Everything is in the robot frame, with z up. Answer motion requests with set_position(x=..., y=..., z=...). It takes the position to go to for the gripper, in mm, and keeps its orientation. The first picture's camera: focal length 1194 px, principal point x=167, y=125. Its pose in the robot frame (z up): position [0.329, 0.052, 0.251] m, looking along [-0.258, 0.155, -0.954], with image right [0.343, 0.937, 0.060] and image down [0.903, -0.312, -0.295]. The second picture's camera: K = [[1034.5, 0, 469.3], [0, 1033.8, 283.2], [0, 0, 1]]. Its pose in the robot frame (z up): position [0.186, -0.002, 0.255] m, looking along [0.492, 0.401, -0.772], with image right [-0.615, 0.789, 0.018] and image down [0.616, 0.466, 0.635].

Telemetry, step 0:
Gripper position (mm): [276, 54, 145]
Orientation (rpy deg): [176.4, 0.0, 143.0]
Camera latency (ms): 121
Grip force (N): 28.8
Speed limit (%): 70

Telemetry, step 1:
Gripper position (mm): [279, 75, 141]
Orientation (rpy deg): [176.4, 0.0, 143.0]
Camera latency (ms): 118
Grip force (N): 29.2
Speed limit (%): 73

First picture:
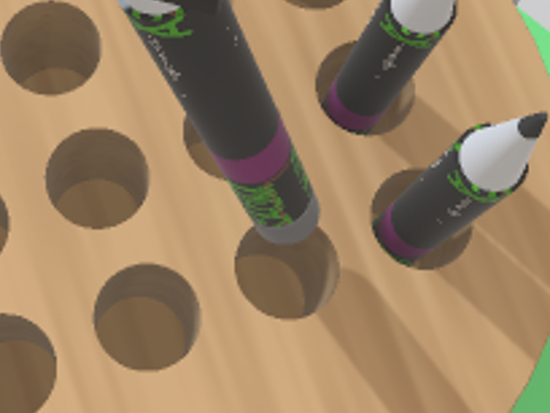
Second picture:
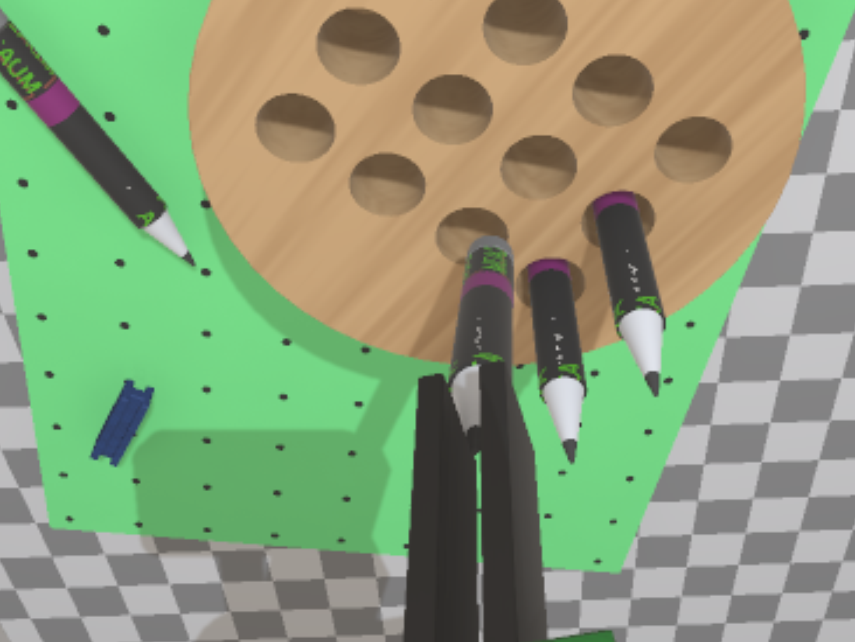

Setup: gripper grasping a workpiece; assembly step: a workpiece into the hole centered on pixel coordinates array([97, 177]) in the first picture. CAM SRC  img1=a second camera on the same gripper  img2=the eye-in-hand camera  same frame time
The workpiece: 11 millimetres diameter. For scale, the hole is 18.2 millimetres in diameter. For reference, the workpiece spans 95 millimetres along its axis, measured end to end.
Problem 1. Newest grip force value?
29.2 N
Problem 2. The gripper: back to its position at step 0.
set_position(x=276, y=54, z=145)
